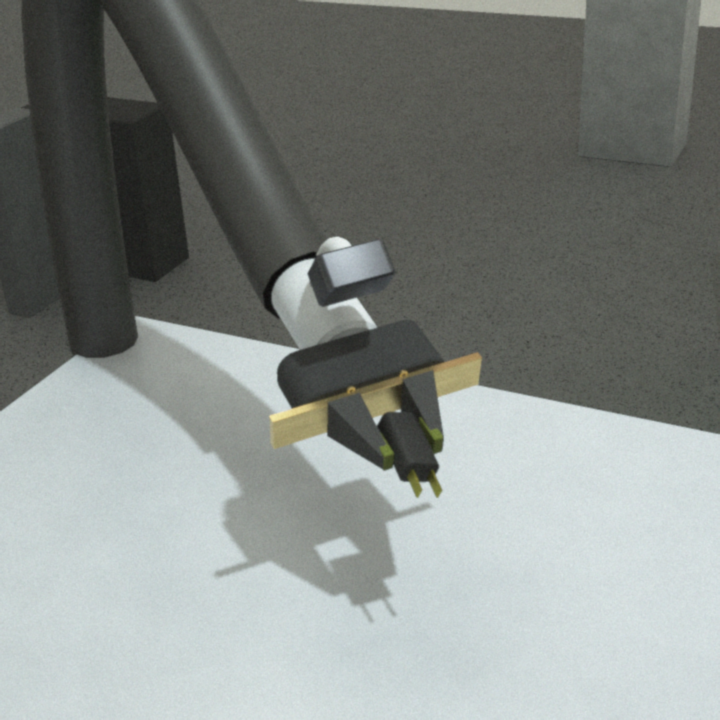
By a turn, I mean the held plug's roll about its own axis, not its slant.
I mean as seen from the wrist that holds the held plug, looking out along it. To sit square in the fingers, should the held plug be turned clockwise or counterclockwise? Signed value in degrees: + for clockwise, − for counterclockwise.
20
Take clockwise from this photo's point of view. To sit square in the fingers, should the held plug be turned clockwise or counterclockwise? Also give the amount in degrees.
20° counterclockwise
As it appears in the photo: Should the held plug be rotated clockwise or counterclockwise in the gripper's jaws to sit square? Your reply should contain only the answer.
Counterclockwise
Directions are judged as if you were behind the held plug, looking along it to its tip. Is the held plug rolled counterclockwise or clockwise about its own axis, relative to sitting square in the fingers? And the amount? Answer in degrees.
20° counterclockwise
